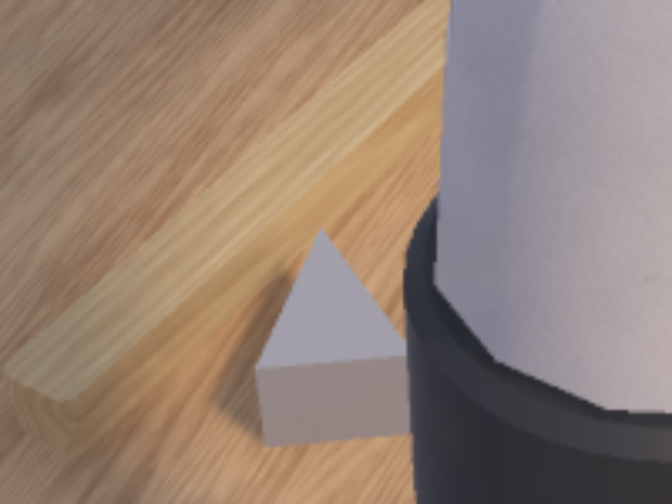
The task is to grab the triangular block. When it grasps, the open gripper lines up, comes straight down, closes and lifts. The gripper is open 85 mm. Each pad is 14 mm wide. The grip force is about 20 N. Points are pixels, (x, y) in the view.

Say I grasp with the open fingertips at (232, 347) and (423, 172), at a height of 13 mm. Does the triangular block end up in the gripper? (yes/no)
no
